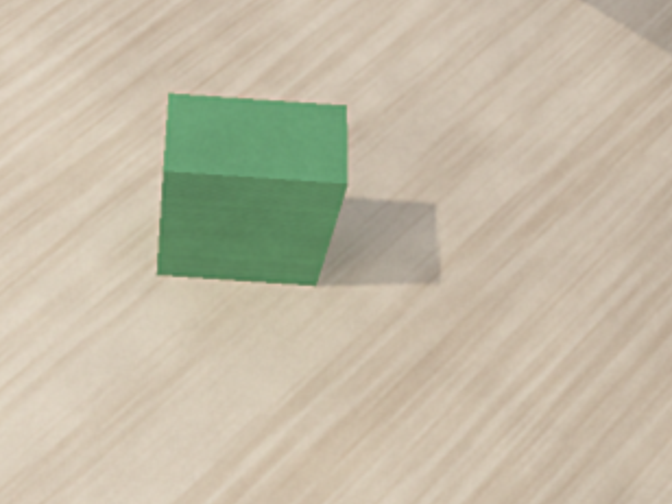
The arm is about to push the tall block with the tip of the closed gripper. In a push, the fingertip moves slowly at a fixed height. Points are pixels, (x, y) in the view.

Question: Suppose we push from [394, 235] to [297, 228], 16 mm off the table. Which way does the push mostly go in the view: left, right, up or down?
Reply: left

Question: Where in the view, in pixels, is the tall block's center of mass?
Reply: [246, 195]

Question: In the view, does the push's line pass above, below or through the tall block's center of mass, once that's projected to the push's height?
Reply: Through it

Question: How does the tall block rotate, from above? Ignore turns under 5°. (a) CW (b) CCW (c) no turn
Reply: c
